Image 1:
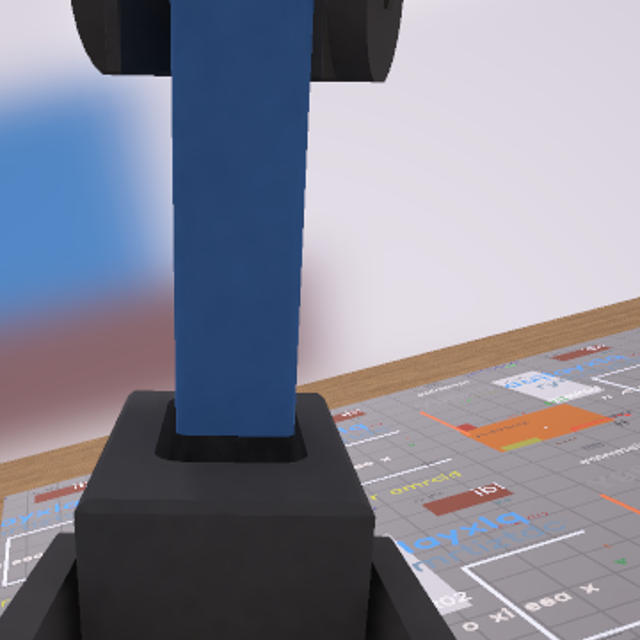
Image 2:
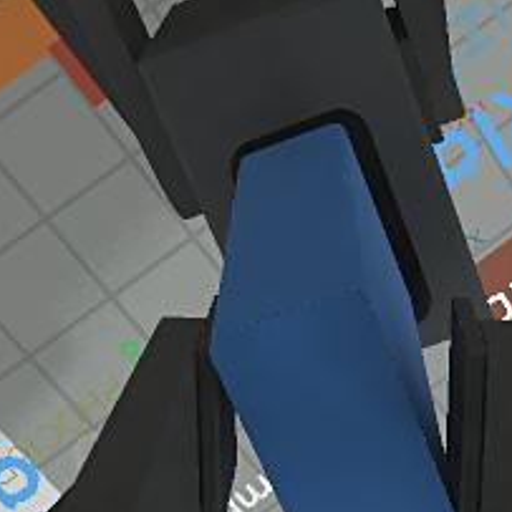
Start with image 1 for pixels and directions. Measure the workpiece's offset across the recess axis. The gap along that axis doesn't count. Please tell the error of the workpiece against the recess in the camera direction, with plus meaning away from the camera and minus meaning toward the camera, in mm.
-2 mm
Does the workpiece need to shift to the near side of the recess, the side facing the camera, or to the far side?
far
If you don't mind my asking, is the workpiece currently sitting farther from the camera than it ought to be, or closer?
closer
